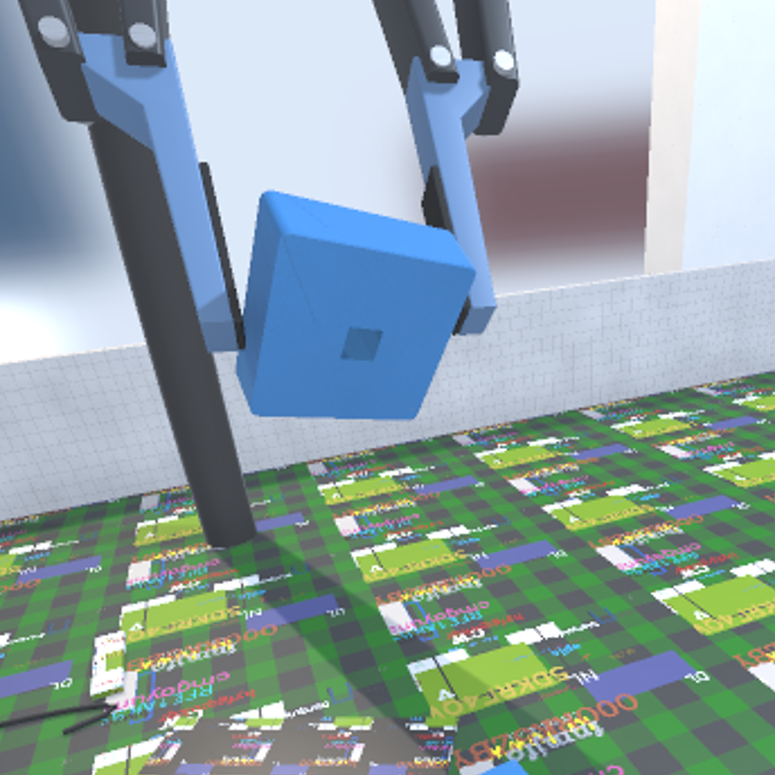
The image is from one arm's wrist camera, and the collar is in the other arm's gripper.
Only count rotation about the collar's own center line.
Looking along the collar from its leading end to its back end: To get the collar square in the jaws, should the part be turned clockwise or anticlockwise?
anticlockwise
